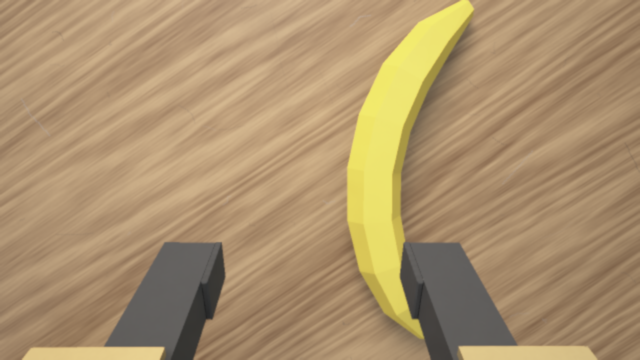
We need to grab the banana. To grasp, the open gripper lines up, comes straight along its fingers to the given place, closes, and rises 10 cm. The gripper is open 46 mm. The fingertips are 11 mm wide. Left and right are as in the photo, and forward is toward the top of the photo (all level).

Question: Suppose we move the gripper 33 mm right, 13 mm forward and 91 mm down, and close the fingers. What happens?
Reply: The fingers miss it, and close on air.
